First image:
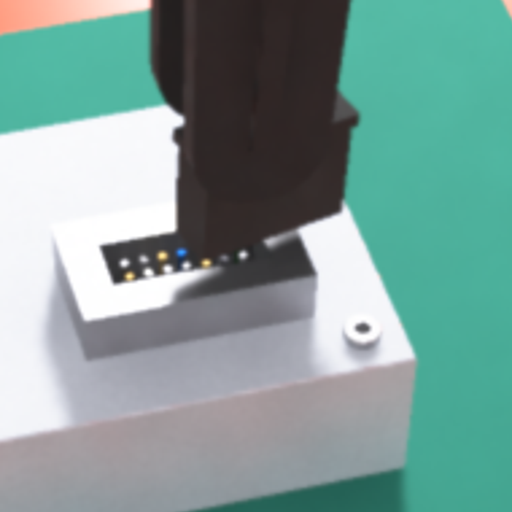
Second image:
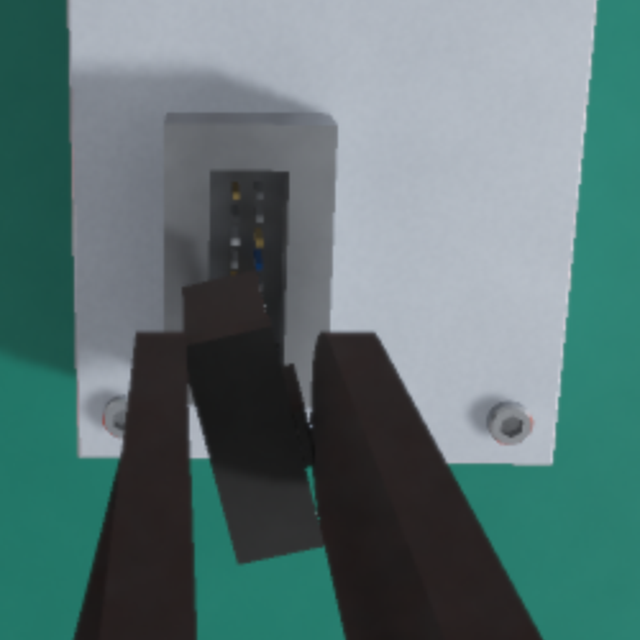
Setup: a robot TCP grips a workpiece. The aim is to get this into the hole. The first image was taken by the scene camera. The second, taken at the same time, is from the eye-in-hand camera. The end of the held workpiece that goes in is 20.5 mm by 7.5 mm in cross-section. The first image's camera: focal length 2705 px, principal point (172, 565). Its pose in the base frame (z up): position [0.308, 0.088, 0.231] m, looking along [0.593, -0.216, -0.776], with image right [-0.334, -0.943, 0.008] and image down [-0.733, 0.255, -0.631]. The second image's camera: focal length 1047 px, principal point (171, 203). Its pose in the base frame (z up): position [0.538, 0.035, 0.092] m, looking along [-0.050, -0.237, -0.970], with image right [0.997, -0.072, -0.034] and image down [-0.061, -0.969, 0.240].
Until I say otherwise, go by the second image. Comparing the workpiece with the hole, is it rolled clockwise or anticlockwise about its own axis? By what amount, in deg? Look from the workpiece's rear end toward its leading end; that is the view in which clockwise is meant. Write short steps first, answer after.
Across its leading end, its midline runs from (206, 377) to (277, 360)
Matched to the hole, that would run from (205, 368) to (278, 368)
So it's rolled about 14° anticlockwise
Final answer: 14 deg anticlockwise
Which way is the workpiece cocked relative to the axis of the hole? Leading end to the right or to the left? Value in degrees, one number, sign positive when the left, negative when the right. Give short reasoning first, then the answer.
Leading end at (241, 368)
10 mm back along its center line: (248, 415)
If it were straight, that would be at (245, 411)
The difference has a component of 3.2 px to the right
At about 10.79 px/mm, that's 3.2 / 10.79 = 0.3 mm
Its rear end leans asin(0.3 / 10) = 2° that way, so its leading end points to the left
Final answer: 2
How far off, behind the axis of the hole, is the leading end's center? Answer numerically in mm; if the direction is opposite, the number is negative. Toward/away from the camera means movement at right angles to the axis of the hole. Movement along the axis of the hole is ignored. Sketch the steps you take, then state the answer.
The second image: leading end at (241, 368), hole at (247, 270)
The first image: leading end at (258, 221), hole at (184, 250)
Let g be the gap along the axis, d the offset away from the second image's camera, and s the offset to the right in the second image
s ≈ -1.6 mm
In the second image it looks 9.9 mm out along the axis: 0.3 g + 0.95 d + 0.02 s = 9.9
In the first image it looks 3.7 mm out along the axis: 0.72 g + 0.27 d + 0.64 s = 3.7
Solving: g = 3.0 mm, d = 9.5 mm
Final answer: 9.5
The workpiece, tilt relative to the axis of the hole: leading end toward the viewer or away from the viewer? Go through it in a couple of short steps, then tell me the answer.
Leading end at (241, 368)
10 mm back along its center line: (248, 415)
If it were straight, that would be at (245, 411)
The difference has a component of 4.6 px away from the viewer
At about 9.95 px/mm, that's 4.6 / 9.95 = 0.5 mm
Its rear end leans asin(0.5 / 10) = 3° that way, so its leading end points toward the viewer
Final answer: toward
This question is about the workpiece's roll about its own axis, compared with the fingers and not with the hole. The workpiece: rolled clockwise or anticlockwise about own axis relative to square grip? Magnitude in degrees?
14 deg anticlockwise
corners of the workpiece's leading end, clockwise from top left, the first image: (173, 228), (311, 180), (342, 215), (202, 264)
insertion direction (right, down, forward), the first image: [-0.01, 0.63, 0.78]
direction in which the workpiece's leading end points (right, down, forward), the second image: [0.00, -0.28, 0.96]
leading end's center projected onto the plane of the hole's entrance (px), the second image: (240, 357)
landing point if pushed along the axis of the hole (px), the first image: (257, 239)
